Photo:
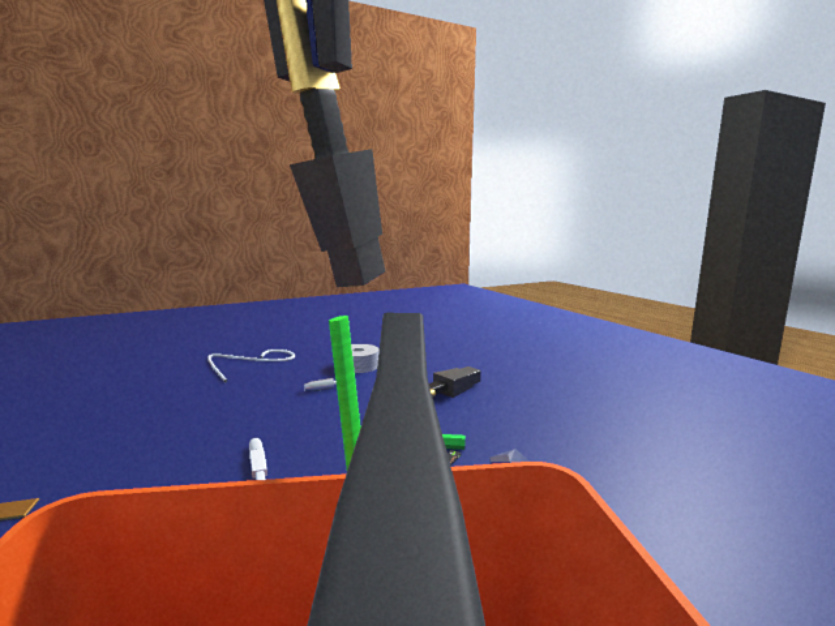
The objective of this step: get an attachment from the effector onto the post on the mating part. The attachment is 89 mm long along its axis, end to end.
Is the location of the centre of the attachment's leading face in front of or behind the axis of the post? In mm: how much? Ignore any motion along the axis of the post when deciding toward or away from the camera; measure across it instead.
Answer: Unclear from this view: probably between 3.0 mm in front and 9.0 mm behind. I'd look again from closer, or from another side.

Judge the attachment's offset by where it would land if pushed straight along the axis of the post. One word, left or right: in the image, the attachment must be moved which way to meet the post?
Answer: left

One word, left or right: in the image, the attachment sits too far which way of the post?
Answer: right

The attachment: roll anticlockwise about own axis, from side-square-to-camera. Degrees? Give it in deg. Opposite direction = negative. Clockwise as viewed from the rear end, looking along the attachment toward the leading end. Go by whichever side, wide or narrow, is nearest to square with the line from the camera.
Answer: -34

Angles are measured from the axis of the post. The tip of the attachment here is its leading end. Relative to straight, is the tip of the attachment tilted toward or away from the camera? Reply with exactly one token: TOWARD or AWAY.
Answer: AWAY

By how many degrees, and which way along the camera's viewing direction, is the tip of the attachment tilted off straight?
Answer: 7° away from the camera

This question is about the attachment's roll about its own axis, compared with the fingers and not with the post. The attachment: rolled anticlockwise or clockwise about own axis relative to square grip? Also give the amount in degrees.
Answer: 1° anticlockwise

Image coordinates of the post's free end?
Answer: (338, 318)

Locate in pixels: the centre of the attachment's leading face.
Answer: (361, 279)

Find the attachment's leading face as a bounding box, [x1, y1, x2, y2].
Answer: [335, 271, 386, 287]

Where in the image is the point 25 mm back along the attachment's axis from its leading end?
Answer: (345, 209)

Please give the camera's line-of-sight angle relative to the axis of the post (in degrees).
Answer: 80

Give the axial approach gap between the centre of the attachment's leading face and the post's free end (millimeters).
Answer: 12.9

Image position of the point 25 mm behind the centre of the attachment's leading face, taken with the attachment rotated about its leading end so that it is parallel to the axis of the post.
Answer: (354, 207)

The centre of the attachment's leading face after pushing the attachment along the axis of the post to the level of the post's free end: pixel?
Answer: (365, 314)

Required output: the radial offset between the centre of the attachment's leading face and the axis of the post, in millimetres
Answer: 9.7
